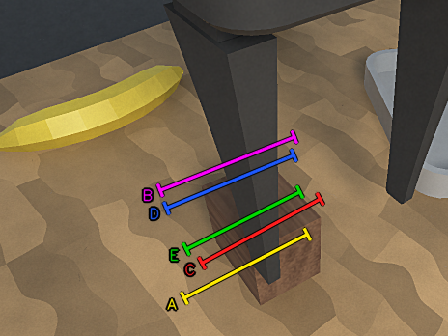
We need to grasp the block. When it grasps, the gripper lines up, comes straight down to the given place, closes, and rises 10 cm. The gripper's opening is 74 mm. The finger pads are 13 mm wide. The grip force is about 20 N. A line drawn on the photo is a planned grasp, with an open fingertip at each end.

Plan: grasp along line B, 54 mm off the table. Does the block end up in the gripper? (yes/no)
no
